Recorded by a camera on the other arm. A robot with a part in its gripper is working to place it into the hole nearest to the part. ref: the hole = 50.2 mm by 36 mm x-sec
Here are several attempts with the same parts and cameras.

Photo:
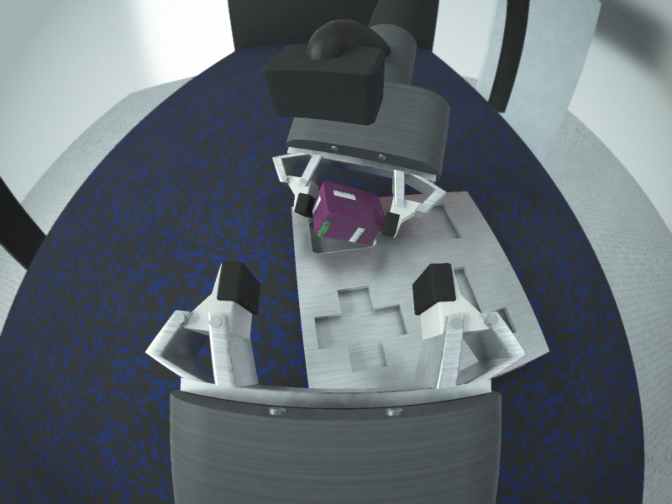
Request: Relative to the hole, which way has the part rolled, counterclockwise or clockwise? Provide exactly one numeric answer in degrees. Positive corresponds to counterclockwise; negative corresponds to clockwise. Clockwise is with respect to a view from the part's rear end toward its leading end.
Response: -1.5

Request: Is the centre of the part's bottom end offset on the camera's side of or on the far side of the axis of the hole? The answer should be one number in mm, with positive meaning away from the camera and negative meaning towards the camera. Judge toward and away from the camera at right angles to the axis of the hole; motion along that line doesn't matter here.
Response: -4

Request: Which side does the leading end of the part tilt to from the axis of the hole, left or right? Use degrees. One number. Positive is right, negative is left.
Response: -23.3

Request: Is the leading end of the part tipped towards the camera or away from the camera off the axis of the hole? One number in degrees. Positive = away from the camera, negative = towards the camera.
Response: -2.5
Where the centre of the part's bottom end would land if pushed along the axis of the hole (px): (341, 234)
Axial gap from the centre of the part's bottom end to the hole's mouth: 14 mm

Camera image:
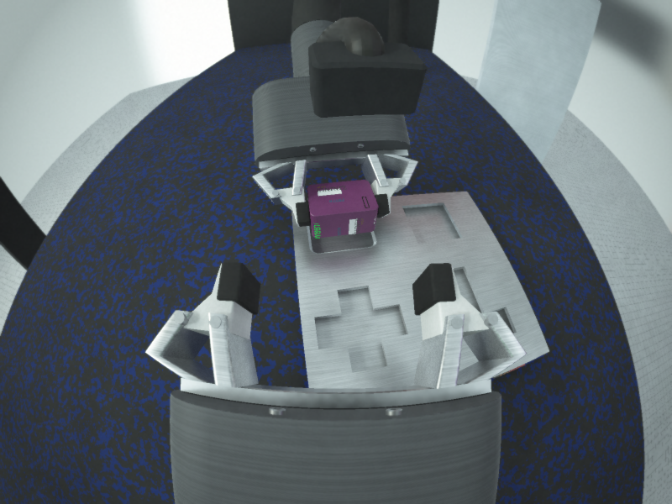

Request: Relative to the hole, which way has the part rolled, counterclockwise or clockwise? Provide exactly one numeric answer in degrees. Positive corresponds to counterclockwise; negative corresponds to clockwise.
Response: 0.0

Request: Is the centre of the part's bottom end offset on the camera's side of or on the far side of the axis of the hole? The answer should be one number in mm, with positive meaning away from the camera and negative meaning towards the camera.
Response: 0

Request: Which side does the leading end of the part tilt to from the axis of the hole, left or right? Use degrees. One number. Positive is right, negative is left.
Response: 0.0

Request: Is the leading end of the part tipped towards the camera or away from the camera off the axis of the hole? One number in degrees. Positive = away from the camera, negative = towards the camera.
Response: 0.0
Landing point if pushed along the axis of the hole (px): (340, 231)
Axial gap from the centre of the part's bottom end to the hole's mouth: 15 mm

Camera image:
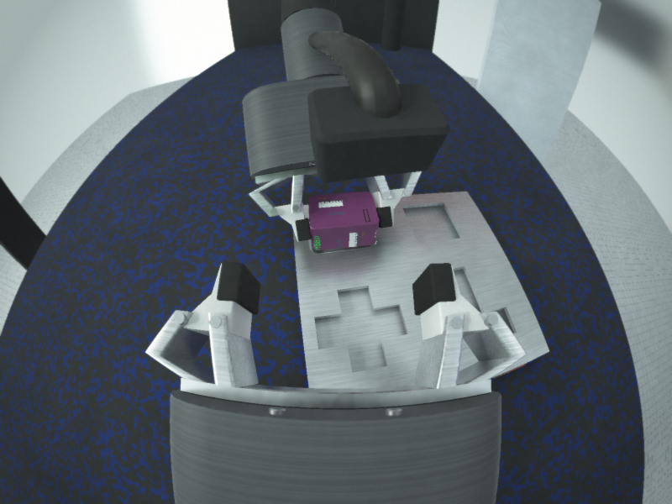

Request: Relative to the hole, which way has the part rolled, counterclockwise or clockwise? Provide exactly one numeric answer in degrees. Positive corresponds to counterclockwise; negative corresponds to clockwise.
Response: -3.0

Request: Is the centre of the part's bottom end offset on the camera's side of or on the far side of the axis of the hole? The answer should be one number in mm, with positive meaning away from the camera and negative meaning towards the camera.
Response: -8

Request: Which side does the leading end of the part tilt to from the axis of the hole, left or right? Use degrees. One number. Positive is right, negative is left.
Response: 1.1

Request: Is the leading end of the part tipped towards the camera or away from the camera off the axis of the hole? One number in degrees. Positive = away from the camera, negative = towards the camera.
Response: 0.2
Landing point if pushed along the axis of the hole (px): (342, 239)
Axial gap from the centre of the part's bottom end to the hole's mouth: 11 mm

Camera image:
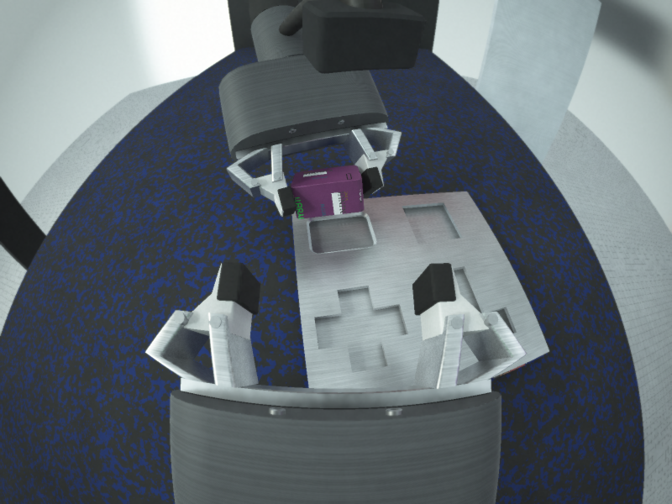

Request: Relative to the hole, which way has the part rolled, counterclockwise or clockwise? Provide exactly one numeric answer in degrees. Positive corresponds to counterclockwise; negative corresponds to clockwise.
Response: -6.1

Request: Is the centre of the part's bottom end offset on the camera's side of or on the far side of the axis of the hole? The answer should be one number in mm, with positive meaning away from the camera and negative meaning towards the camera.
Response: 0

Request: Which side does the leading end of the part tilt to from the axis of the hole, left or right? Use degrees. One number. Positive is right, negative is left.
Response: 6.7

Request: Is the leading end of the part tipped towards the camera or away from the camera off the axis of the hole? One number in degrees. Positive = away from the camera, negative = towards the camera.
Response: -18.9
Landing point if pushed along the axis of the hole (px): (330, 231)
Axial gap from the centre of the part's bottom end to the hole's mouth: 30 mm
